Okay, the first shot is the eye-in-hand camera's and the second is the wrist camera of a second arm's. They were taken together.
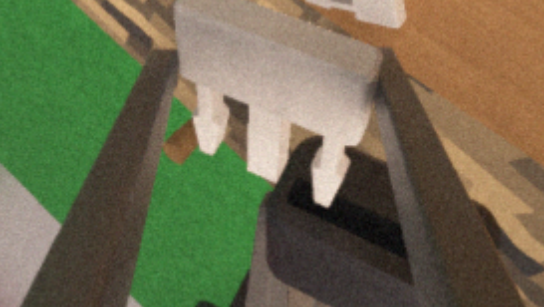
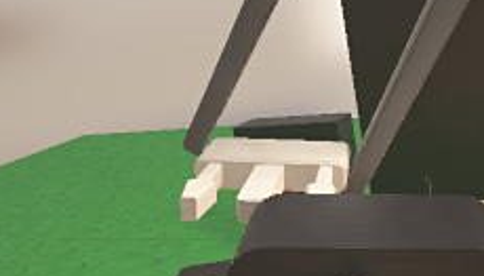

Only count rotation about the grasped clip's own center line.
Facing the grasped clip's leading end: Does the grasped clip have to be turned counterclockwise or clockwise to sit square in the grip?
clockwise

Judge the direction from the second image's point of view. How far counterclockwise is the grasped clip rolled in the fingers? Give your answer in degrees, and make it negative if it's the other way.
25.3

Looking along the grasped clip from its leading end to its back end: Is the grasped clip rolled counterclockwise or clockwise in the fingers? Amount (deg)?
counterclockwise, 25.3 degrees
